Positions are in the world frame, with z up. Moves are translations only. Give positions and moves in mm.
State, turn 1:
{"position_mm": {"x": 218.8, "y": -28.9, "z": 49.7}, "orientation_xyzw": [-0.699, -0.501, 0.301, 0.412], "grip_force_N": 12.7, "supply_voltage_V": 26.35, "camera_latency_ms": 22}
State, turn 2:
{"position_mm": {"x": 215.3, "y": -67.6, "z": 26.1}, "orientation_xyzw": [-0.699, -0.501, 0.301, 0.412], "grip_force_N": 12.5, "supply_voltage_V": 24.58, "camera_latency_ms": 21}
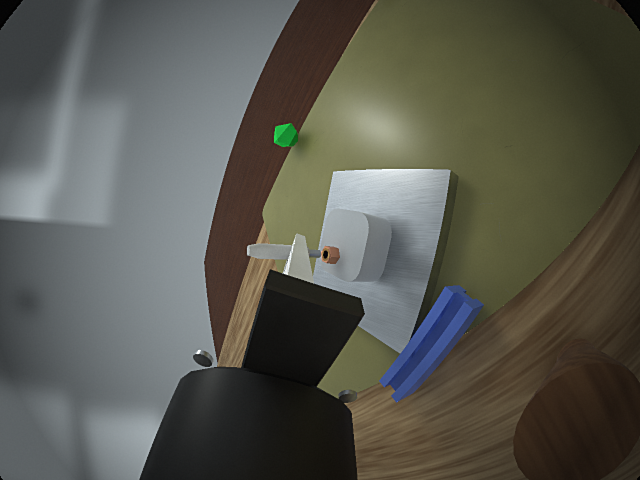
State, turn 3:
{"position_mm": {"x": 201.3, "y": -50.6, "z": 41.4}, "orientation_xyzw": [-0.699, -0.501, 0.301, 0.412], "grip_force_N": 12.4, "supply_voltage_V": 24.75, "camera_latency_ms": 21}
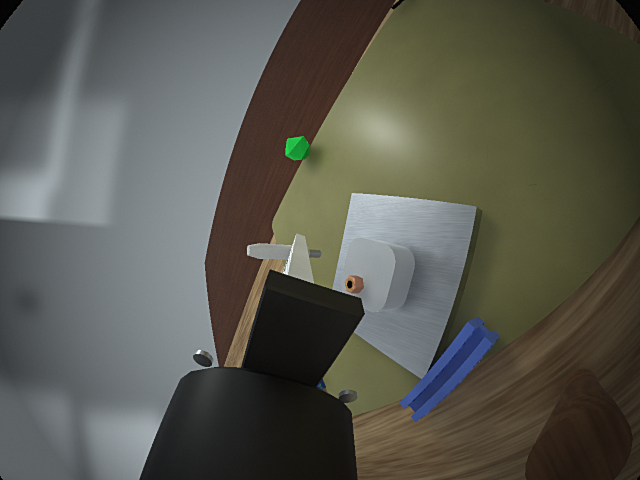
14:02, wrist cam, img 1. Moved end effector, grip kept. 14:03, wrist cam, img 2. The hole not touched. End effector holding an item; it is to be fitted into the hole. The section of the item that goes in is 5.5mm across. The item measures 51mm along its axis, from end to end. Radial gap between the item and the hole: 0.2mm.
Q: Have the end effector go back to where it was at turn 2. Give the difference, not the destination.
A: {"x": 14.0, "y": -17.0, "z": -15.3}
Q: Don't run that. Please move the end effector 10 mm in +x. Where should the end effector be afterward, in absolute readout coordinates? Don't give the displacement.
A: {"x": 211.3, "y": -50.6, "z": 41.4}
